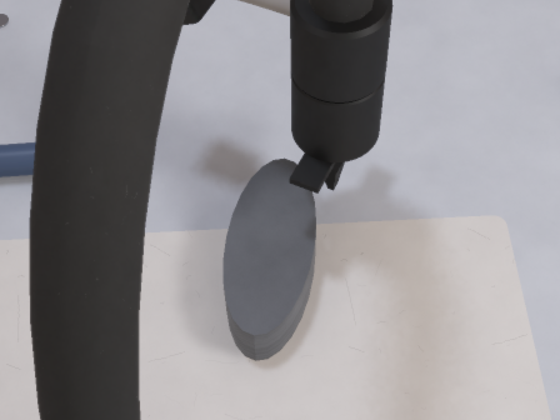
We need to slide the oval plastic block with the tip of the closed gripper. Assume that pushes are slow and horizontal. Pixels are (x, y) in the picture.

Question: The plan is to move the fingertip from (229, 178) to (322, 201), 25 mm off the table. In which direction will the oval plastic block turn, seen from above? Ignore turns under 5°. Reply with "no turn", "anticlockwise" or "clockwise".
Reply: clockwise
